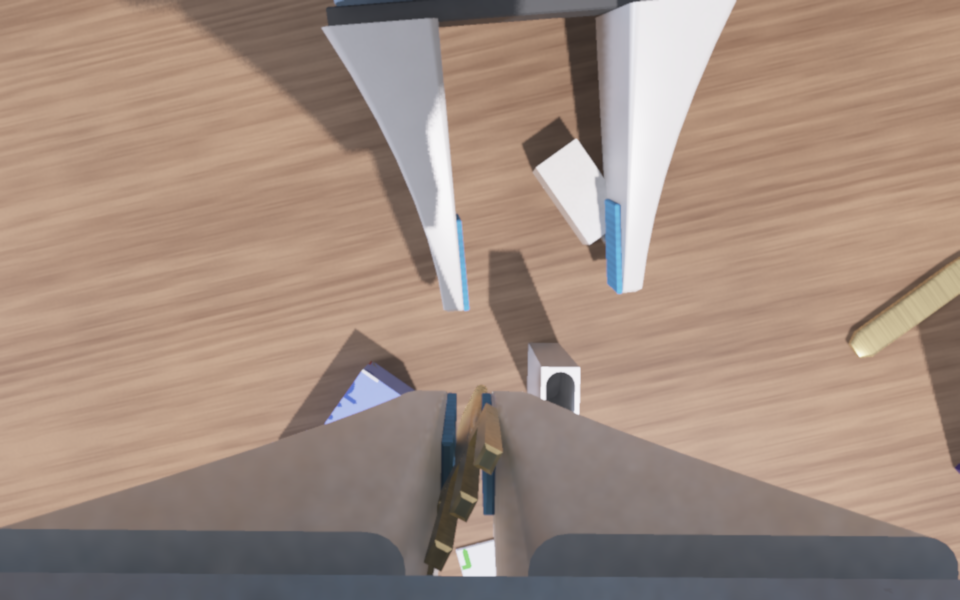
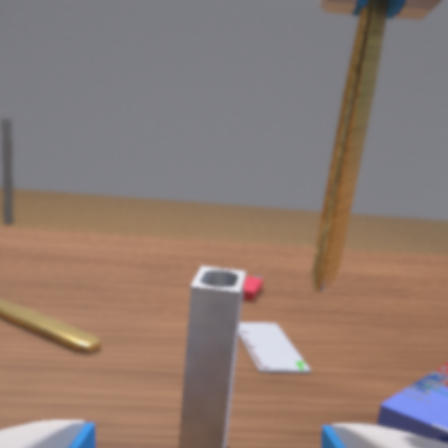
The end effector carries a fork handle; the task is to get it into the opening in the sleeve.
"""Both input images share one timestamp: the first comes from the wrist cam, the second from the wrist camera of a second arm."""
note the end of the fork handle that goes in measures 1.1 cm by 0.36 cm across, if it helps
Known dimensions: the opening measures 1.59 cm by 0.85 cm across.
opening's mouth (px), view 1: [560, 399]
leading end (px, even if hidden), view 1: [475, 401]
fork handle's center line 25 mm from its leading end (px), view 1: [473, 411]
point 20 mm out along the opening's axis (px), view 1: [569, 416]
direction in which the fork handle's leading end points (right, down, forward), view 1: [0.01, 0.05, 1.00]
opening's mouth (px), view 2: [219, 278]
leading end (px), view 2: [322, 287]
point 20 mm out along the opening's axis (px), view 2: [227, 192]
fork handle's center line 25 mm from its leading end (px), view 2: [342, 180]
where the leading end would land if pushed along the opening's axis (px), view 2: [322, 289]
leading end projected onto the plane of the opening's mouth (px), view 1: [475, 401]

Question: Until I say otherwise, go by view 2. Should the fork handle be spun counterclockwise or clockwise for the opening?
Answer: Counterclockwise

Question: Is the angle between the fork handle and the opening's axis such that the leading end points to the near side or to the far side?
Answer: far side

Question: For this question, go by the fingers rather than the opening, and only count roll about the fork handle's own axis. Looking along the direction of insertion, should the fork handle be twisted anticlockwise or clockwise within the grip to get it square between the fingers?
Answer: anticlockwise

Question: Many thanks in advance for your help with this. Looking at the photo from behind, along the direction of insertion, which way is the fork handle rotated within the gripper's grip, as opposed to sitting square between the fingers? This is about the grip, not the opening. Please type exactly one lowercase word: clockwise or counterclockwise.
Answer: clockwise

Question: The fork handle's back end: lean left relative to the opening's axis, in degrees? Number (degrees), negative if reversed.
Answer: -1

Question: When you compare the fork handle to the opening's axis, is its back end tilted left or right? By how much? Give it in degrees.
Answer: right, 1 deg
